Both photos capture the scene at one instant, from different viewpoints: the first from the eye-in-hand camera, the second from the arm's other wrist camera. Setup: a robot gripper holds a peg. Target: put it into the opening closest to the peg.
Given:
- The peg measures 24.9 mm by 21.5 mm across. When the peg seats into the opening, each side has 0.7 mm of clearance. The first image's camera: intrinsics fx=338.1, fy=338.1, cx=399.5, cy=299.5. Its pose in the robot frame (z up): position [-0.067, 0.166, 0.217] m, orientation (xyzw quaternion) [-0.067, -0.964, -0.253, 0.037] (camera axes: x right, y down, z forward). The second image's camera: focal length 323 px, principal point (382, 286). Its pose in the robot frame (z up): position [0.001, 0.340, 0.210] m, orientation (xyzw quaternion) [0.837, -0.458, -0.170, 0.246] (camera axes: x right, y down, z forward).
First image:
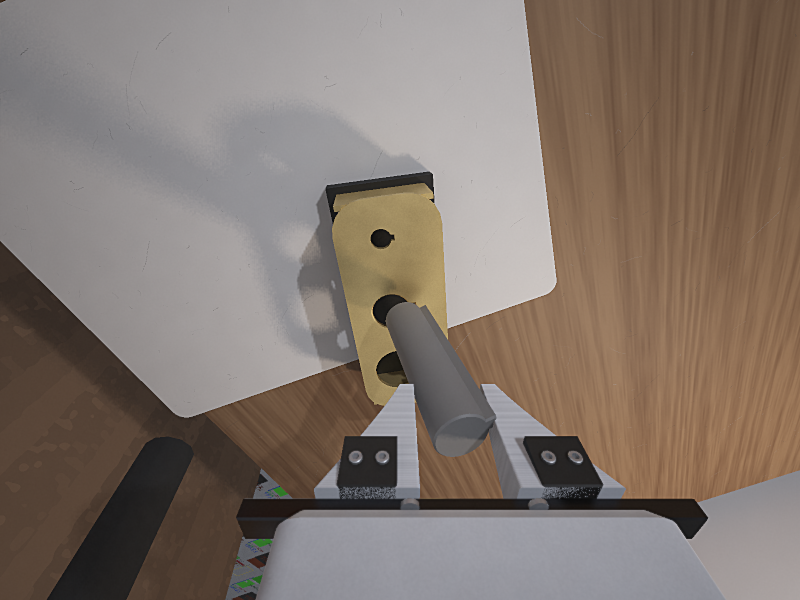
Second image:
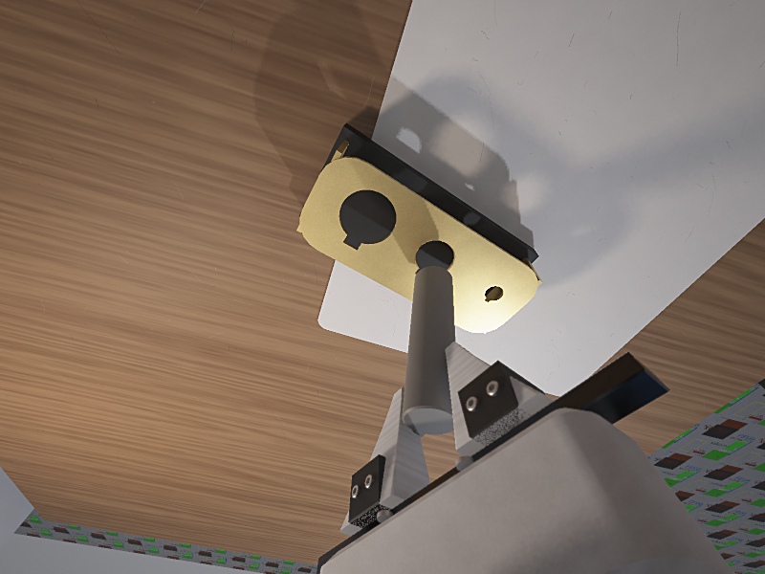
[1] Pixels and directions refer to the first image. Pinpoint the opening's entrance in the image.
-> (391, 311)

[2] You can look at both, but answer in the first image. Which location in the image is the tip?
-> (403, 318)

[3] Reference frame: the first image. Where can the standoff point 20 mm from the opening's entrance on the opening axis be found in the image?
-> (394, 330)

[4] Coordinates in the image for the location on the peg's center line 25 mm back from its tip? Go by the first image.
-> (416, 343)

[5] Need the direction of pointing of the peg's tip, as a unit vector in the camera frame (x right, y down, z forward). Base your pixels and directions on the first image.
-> [-0.24, -0.46, 0.85]

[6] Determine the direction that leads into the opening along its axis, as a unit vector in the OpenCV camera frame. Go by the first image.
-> [-0.11, -0.48, 0.87]

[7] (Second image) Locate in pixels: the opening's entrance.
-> (434, 258)

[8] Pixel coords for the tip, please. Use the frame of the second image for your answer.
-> (433, 280)

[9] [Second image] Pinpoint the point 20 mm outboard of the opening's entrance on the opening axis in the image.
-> (437, 276)

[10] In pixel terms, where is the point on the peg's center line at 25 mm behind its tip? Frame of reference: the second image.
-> (432, 311)

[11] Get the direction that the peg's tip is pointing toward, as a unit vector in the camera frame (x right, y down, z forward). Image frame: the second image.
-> [0.13, -0.65, 0.75]

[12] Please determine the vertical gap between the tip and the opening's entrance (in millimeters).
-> 13.4

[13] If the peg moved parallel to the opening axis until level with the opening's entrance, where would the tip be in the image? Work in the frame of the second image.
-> (431, 268)

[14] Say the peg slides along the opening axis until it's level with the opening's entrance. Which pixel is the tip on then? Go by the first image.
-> (401, 306)

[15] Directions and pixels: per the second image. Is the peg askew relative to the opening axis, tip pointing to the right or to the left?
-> Right

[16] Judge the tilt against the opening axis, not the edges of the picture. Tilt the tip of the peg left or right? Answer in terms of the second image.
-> Left

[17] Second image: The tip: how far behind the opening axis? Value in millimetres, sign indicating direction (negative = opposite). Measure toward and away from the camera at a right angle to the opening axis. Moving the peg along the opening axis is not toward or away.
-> +6.4

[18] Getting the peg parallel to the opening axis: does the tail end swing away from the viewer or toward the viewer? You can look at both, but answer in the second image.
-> Toward

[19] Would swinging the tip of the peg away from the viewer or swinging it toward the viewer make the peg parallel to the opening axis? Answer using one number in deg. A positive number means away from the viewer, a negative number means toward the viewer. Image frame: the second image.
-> +6

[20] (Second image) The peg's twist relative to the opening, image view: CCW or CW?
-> CCW

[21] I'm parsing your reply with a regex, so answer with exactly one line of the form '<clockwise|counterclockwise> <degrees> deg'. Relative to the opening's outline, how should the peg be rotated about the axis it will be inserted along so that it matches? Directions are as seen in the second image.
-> clockwise 13 deg

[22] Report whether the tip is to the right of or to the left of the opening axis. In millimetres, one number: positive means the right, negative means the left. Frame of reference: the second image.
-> -2.5

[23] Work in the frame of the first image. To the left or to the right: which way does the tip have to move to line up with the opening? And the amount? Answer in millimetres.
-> 6.5 mm left
